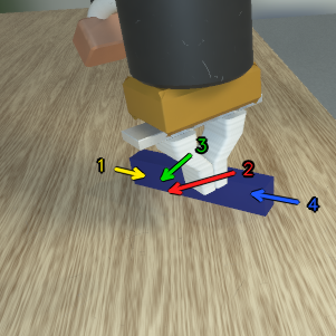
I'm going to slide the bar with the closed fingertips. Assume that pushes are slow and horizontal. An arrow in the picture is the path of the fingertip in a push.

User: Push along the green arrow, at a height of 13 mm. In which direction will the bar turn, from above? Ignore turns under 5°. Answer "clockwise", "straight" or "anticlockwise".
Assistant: anticlockwise
